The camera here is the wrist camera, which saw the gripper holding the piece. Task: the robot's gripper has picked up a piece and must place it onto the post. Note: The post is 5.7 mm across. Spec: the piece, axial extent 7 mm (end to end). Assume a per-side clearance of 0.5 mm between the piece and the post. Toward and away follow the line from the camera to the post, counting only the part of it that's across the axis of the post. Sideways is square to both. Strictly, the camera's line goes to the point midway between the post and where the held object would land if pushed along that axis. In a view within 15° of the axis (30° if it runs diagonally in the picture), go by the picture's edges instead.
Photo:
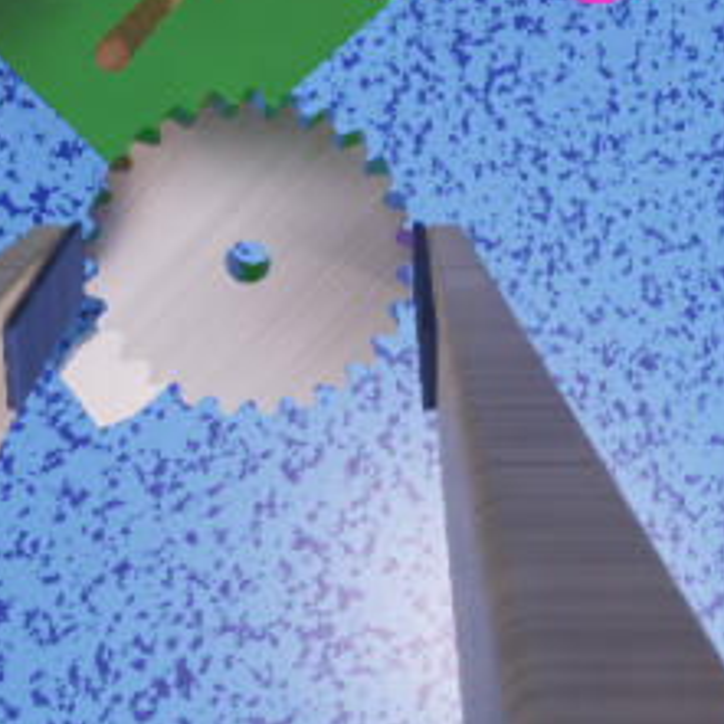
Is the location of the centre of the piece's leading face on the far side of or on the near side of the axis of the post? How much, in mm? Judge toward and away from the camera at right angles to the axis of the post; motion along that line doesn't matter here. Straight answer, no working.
Far side, 14 mm

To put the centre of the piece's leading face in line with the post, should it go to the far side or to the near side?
Near side

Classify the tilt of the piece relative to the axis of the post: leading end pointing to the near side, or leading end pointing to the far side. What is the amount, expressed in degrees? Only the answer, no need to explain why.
Far side, 2 degrees

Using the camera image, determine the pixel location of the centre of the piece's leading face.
[252, 242]

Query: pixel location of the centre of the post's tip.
[109, 57]

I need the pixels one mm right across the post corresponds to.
6.5

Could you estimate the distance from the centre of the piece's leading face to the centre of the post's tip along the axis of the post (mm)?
8 mm

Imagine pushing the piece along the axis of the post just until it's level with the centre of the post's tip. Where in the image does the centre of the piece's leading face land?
[257, 221]

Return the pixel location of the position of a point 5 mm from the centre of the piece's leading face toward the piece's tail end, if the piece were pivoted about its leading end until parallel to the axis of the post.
[249, 257]
